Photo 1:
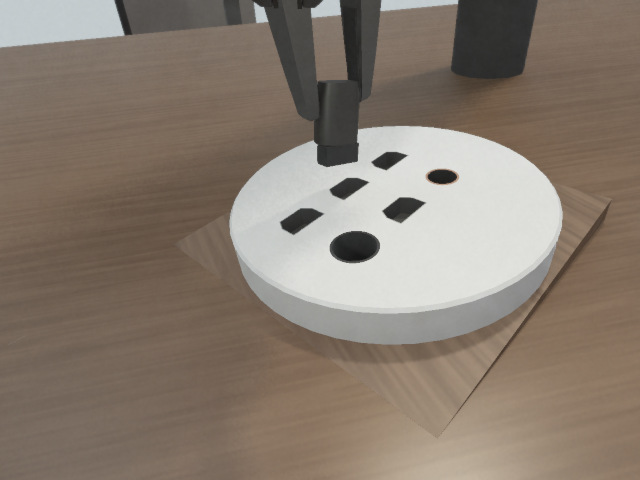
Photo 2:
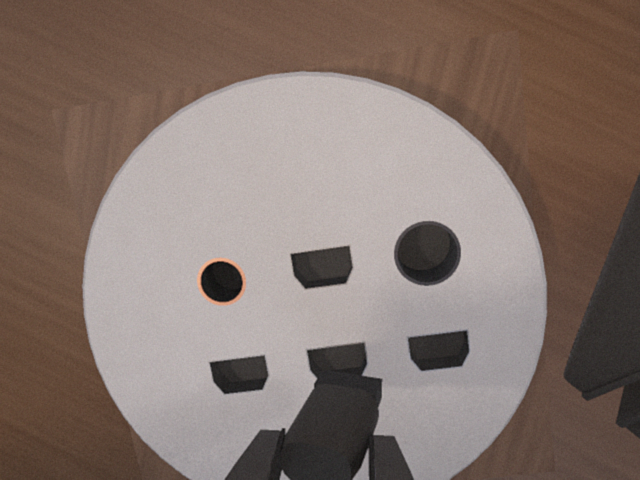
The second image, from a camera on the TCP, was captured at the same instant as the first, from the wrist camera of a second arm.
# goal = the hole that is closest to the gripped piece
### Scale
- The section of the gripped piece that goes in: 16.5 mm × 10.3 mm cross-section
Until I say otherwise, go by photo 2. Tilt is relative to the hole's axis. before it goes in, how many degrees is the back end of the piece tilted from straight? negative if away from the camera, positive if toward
-6°
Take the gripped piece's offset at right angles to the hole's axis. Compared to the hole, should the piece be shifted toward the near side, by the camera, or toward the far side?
Toward the near side, 1.2 mm.
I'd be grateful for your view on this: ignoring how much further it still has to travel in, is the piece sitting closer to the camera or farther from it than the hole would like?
farther
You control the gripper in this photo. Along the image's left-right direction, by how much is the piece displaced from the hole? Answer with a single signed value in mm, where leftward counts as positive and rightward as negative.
-4.4 mm
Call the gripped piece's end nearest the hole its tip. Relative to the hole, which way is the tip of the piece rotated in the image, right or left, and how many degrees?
Right, 13 degrees
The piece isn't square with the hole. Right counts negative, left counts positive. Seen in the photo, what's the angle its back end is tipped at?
13°
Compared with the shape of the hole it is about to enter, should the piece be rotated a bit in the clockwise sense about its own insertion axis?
No
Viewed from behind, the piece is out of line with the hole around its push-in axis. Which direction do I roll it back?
Counterclockwise
